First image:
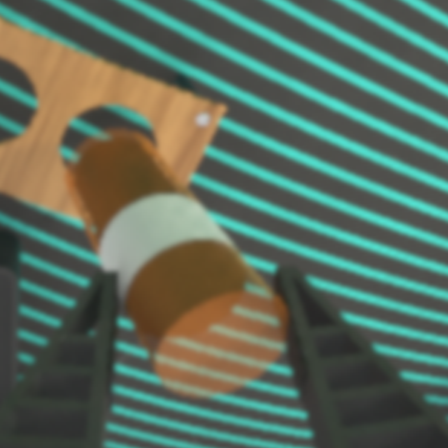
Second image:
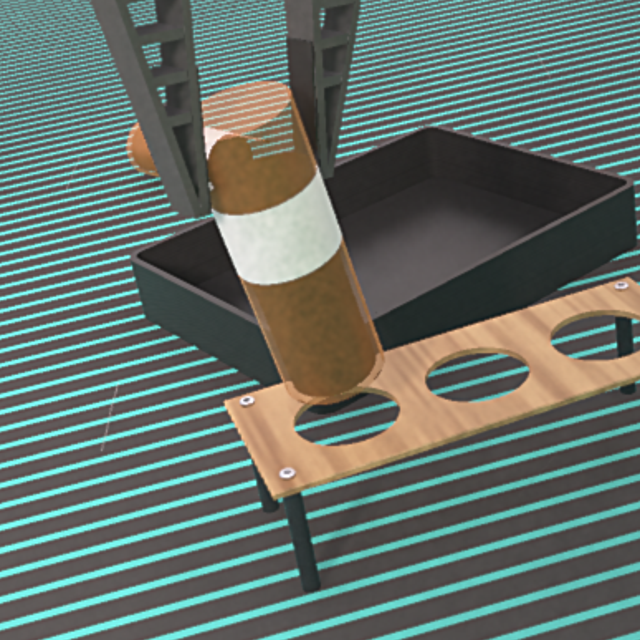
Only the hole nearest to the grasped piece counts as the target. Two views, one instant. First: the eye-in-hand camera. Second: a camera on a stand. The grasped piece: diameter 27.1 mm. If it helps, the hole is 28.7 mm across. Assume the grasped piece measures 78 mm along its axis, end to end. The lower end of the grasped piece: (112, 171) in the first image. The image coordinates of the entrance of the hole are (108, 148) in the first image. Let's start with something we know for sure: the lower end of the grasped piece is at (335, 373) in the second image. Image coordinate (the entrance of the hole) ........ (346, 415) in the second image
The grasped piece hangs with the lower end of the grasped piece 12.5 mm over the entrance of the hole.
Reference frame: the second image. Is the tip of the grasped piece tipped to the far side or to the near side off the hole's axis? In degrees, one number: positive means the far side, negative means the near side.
6
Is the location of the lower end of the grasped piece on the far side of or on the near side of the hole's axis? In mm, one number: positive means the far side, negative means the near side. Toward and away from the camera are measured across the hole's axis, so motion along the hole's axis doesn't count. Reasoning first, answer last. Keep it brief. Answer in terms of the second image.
The second image: tip at (335, 373), hole at (346, 415)
The first image: tip at (112, 171), hole at (108, 148)
Let g be the gap along the axis, d the offset away from the second image's camera, and s the offset to the right in the second image
s ≈ -0.8 mm
In the second image it looks 11.2 mm out along the axis: 0.85 g + 0.52 d = 11.2
In the first image it looks -0.2 mm across the axis (right is positive): -0.72 d - 0.69 s = -0.2
Solving: g = 12.5 mm, d = 1.0 mm
Answer: 1.0
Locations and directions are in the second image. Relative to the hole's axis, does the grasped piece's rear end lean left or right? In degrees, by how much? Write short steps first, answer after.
Tip at (335, 373)
50 mm back along its center line: (274, 214)
If it were straight, that would be at (302, 197)
The difference has a component of 30.8 px left
At about 4.14 px/mm, that's 30.8 / 4.14 = 7.4 mm
Its rear end leans asin(7.4 / 50) = 9° that way, so its tip points right
Answer: left, 9 degrees
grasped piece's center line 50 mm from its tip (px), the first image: (173, 269)
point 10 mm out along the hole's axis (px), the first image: (111, 163)
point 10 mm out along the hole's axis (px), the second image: (340, 383)
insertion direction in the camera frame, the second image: [0.14, 0.87, 0.48]
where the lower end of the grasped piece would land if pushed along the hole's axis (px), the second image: (343, 413)
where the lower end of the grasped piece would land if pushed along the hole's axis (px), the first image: (108, 152)
